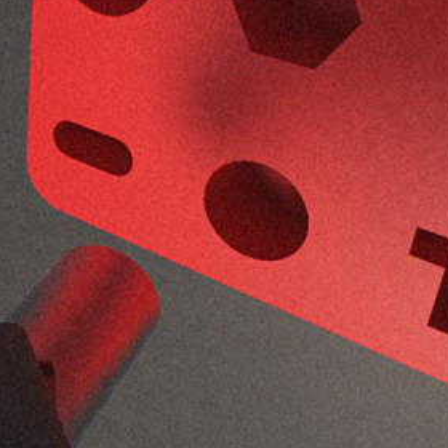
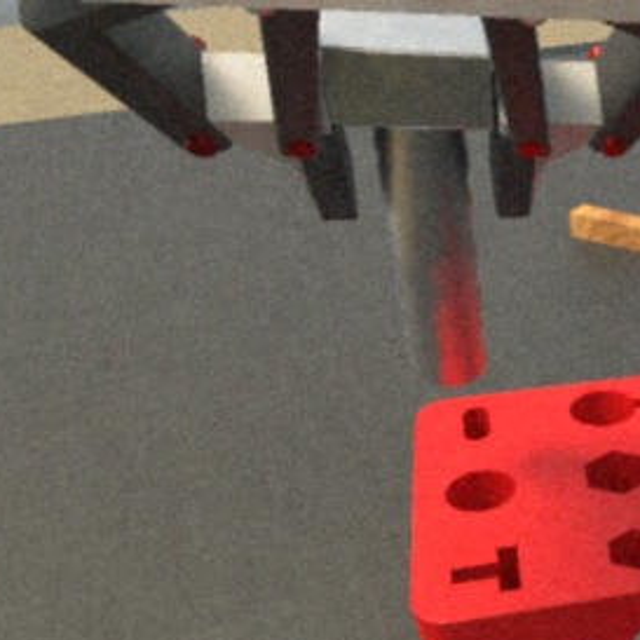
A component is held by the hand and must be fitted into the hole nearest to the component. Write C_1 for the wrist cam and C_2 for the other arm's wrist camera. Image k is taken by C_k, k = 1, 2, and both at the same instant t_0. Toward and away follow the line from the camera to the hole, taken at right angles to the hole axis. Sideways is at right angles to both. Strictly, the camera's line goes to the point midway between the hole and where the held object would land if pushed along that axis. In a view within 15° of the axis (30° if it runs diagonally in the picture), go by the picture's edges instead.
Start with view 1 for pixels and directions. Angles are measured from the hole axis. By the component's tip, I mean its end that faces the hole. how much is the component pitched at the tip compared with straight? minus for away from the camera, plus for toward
-11°
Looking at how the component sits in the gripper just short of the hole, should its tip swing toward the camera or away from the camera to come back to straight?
Its tip should swing 11° toward the camera.
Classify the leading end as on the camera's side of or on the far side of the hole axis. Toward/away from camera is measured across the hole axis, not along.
Far side
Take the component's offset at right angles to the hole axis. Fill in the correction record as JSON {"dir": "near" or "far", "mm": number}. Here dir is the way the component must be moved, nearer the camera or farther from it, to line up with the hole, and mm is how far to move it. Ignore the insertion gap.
{"dir": "near", "mm": 4.5}
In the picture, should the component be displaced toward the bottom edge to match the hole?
Yes
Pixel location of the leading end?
[102, 297]
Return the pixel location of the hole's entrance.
[254, 211]
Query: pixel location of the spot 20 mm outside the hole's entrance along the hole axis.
[192, 267]
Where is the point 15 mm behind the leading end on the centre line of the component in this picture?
[60, 351]
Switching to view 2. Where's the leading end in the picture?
[449, 362]
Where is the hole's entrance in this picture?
[480, 490]
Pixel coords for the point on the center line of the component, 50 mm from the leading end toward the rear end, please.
[423, 164]
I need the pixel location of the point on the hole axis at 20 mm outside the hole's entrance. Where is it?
[465, 425]
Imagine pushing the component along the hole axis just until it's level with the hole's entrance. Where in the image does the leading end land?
[475, 475]
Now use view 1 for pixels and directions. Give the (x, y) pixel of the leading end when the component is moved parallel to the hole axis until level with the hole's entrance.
[215, 202]
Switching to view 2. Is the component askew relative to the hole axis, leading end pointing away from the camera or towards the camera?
Away
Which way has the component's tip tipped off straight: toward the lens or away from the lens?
Away from the lens, by 12°.
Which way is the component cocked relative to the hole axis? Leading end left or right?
Left
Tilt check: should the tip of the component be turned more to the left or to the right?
right
